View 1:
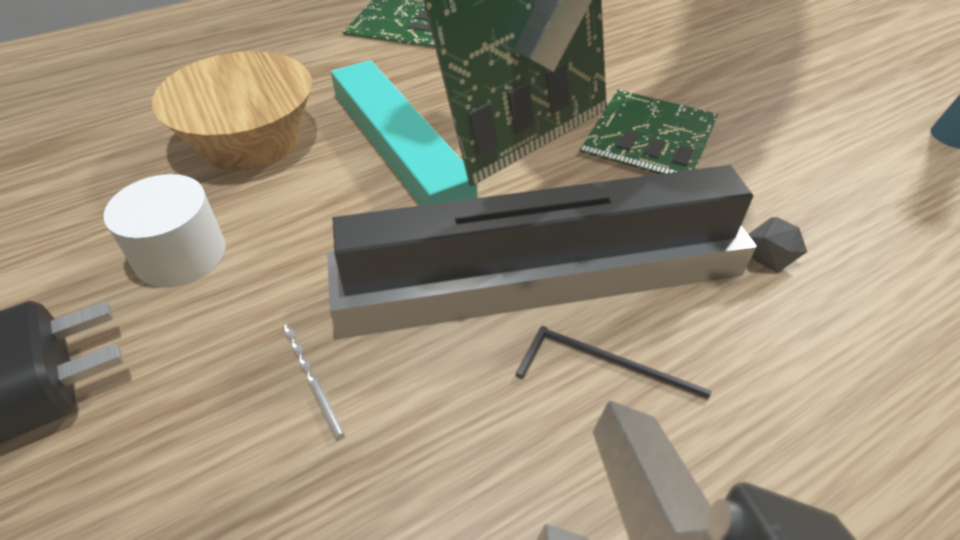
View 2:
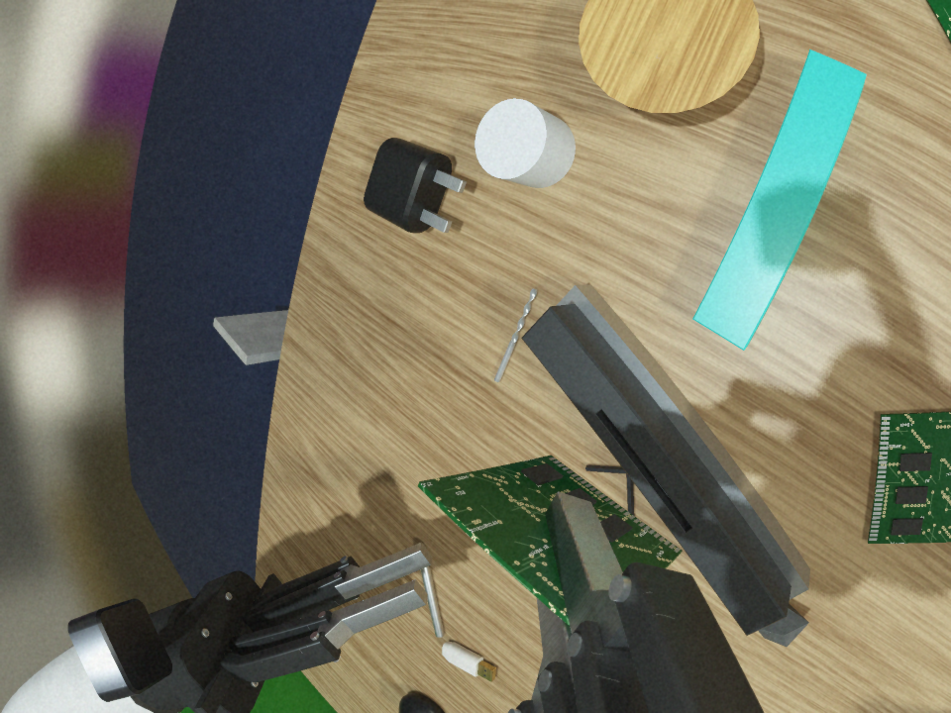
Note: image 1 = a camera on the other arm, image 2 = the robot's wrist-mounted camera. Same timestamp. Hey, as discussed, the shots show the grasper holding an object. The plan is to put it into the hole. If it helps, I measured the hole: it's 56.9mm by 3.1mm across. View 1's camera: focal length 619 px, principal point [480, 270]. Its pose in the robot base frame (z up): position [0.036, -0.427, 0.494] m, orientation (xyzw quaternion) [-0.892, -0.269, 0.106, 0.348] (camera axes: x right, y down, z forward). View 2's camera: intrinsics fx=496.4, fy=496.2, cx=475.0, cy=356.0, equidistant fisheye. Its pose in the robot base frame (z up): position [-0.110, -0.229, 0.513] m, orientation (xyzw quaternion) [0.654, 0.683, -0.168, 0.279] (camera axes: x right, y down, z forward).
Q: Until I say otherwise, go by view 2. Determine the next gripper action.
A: Tilt the object's rear end 4 degrees to the right and 10 degrees toward the bottom of the picture, pivoting on its leading end. Twist it 23 degrees clockwise, as seen from its rear end. Move the object 1.0 mm to the right and 0.9 mm toward the top of the picture. Then push it straight in.
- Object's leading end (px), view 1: [540, 146]
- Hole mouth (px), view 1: [534, 210]
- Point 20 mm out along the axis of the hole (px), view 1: [538, 165]
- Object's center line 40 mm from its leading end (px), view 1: [523, 25]
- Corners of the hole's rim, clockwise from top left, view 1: [454, 218], [608, 197], [611, 203], [456, 224]
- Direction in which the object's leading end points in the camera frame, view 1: [0.18, 0.70, 0.69]
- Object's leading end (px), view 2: [613, 503]
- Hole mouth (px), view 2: [644, 471]
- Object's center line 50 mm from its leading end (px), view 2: [526, 543]
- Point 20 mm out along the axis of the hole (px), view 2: [625, 491]
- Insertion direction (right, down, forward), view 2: [0.60, -0.14, 0.79]
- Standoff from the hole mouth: 28.8 mm
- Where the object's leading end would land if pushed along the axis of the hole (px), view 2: [641, 473]
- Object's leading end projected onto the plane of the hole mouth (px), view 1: [534, 213]
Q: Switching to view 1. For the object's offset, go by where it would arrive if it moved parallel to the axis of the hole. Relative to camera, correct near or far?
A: Far
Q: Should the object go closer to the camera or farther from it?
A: Farther
